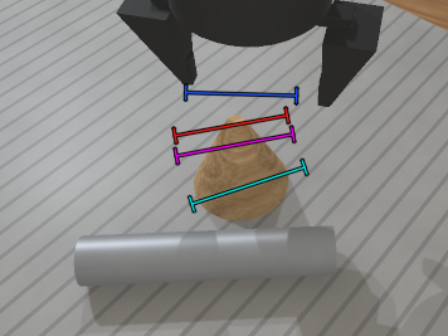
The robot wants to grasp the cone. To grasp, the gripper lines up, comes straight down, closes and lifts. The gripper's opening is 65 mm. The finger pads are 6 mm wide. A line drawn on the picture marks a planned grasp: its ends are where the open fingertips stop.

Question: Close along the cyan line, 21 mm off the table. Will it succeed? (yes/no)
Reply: no
